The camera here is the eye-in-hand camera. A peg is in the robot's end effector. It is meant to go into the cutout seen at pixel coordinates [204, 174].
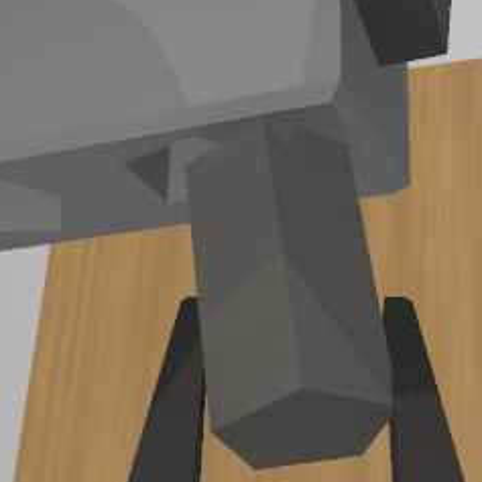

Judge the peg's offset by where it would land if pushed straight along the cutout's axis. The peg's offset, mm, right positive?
10.1 mm

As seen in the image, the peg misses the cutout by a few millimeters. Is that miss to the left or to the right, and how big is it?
To the right, 10.1 mm

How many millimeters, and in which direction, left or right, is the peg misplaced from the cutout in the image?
10.1 mm, right

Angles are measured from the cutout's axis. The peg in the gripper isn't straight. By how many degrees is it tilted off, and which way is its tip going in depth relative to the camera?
13°, tip away from the camera

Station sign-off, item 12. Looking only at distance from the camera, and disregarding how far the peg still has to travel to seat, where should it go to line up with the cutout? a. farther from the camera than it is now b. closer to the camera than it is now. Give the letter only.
a

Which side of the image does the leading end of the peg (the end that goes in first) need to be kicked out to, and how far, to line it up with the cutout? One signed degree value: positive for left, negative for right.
-7°

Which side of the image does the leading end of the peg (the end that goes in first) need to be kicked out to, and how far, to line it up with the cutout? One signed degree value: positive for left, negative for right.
-7°
